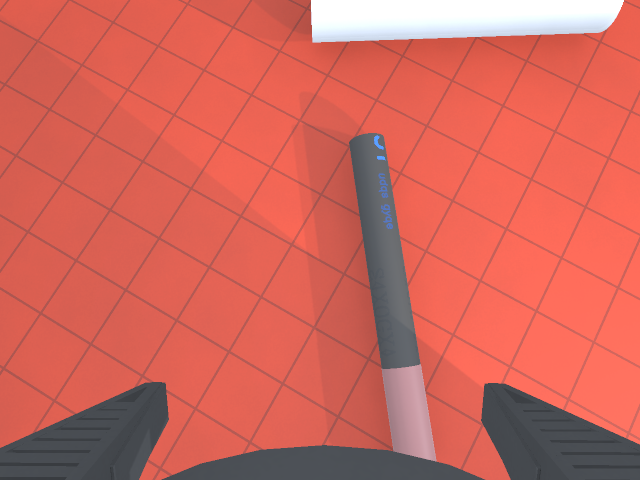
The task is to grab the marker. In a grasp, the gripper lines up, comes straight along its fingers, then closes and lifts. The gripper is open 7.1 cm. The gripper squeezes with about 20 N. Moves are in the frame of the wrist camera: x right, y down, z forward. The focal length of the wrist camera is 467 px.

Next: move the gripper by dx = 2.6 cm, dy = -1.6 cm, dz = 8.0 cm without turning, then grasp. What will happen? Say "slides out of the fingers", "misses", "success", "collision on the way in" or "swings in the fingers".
misses

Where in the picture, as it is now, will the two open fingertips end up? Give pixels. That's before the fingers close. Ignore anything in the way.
[298, 290] and [477, 290]
